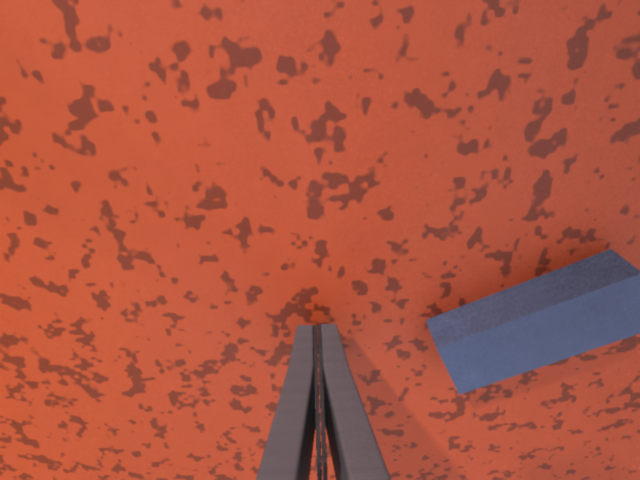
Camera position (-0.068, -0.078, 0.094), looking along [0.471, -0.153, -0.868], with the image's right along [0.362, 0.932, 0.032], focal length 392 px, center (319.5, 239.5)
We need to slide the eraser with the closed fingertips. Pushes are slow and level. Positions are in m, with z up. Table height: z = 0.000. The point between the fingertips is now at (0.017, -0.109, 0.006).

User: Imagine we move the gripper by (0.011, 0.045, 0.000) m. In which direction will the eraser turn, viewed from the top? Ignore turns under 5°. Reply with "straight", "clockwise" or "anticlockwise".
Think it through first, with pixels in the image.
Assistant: The push goes from (317, 352) to (469, 334).
In the image, it goes mostly right.
The center of mass is at (531, 325).
The push's line passes through the center of mass.
Pushing right, through the center of mass, slides it with almost no turn.
Answer: straight
